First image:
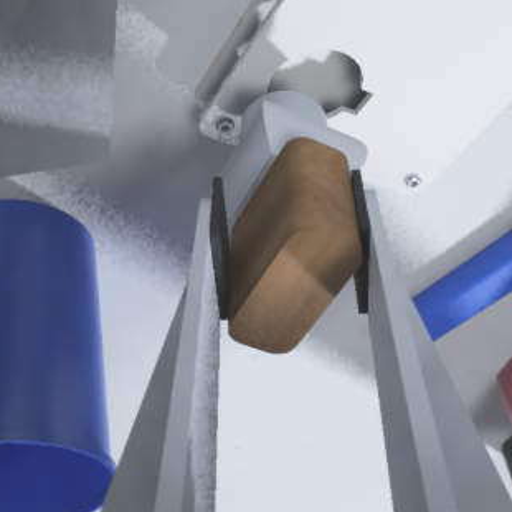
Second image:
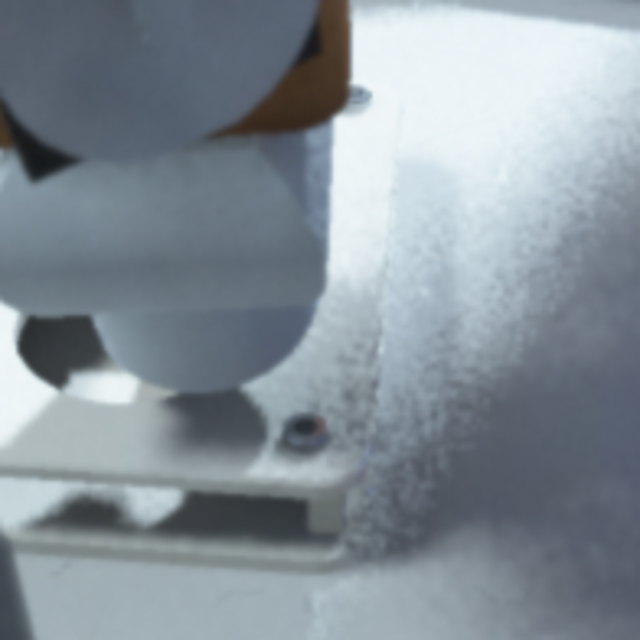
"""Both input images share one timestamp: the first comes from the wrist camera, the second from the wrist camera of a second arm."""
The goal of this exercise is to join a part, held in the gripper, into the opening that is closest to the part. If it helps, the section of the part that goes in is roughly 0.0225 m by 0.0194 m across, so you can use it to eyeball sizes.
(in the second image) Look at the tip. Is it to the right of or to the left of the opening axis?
Right
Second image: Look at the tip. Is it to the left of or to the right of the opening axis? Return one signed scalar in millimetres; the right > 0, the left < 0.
7.0
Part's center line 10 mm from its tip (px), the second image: (187, 229)
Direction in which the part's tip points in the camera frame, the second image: [0.11, 0.54, 0.84]
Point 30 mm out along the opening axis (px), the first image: (344, 188)
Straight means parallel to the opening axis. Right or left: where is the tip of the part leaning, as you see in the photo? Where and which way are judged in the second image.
right
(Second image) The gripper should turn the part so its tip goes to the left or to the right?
So the tip goes to the left.
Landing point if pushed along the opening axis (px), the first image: (279, 107)
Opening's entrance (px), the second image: (131, 325)
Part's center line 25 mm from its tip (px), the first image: (287, 196)
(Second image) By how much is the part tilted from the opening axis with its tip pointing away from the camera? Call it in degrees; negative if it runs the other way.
12
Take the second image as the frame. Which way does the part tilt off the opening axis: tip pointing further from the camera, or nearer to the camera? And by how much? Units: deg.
12° further
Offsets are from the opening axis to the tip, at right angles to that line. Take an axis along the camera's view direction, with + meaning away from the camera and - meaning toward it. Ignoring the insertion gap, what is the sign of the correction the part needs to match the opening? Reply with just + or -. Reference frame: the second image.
+
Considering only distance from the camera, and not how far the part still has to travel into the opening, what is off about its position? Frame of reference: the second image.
It is too close to the camera
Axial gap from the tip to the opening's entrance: 6.2 mm
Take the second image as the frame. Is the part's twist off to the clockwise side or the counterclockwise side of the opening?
counterclockwise
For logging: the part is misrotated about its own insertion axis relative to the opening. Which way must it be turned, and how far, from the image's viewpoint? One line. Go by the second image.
clockwise 2 degrees
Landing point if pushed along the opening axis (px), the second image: (212, 362)
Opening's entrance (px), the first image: (315, 87)
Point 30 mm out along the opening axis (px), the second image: (99, 22)
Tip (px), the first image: (283, 126)
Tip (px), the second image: (209, 307)
